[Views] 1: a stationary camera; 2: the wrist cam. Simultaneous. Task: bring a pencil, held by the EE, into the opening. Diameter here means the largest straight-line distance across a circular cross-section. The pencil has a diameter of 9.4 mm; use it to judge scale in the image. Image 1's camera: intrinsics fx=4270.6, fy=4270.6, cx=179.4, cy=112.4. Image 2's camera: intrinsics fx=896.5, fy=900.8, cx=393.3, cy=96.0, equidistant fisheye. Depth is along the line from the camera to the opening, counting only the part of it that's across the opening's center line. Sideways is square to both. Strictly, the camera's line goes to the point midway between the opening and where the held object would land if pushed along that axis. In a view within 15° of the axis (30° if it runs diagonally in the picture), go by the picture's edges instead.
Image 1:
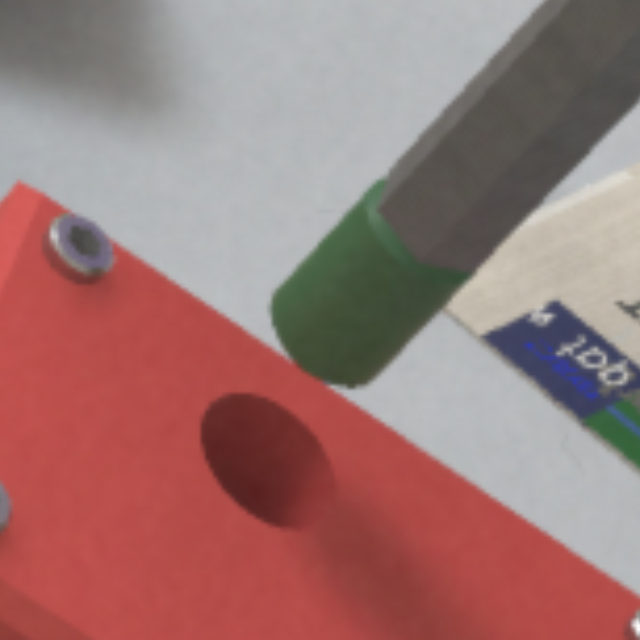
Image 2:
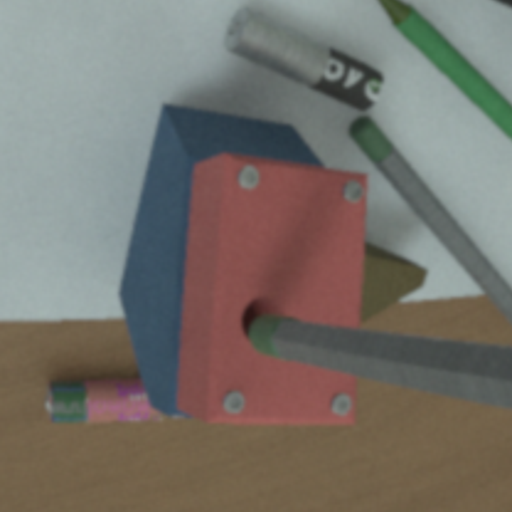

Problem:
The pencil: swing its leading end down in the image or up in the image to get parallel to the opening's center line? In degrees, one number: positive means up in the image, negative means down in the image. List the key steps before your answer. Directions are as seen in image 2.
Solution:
Leading end at (267,334)
50 mm back along its center line: (369,353)
If it were straight, that would be at (373,348)
The difference has a component of 5.9 px down in the image
At about 5.62 px/mm, that's 5.9 / 5.62 = 1.0 mm
Its tail end leans asin(1.0 / 50) = 1° that way, so its leading end points up in the image
Answer: -1
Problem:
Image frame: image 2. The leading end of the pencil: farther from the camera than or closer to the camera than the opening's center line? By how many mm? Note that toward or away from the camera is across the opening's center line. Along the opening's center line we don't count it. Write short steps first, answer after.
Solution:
Image 2: leading end at (267,334), opening at (264,321)
Image 1: leading end at (318,341), opening at (268,460)
Let g be the gap along the axis, d the offset away from image 2's camera, and s the offset downward in image 2
s ≈ 2.9 mm
In image 2 it looks 0.9 mm out along the axis: 0.37 g + 0.93 d - 0.02 s = 0.9
In image 1 it looks 8.5 mm out along the axis: 0.77 g - 0.62 d - 0.16 s = 8.5
Solving: g = 9.4 mm, d = -2.7 mm
Answer: Closer, 2.7 mm
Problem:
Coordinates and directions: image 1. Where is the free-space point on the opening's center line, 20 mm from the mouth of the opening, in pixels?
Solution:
(427,304)
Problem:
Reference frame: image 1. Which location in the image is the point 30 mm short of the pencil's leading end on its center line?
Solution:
(560,83)
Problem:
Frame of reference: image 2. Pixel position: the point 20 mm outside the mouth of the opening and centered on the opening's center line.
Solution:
(298,324)
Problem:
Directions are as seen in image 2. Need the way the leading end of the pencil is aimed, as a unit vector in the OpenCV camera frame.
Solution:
[-0.49, 0.17, 0.86]
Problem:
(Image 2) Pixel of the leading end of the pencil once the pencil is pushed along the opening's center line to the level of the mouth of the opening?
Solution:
(252,332)
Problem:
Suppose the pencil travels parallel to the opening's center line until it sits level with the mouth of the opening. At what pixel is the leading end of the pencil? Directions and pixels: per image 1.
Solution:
(246,414)
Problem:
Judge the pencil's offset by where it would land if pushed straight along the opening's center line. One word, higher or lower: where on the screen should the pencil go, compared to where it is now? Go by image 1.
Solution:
lower
